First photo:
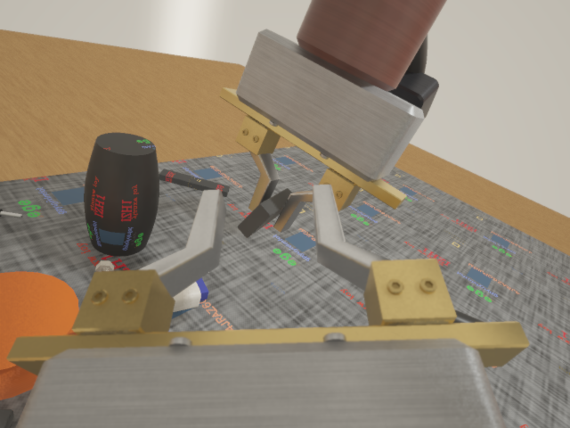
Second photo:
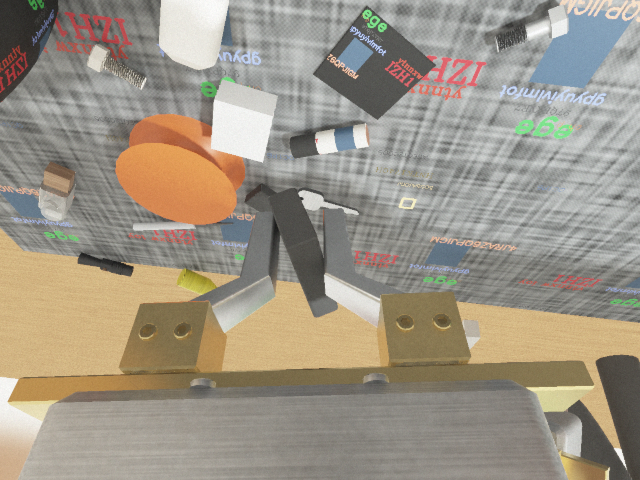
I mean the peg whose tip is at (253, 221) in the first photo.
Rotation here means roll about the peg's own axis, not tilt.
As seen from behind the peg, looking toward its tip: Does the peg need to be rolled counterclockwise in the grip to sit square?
No
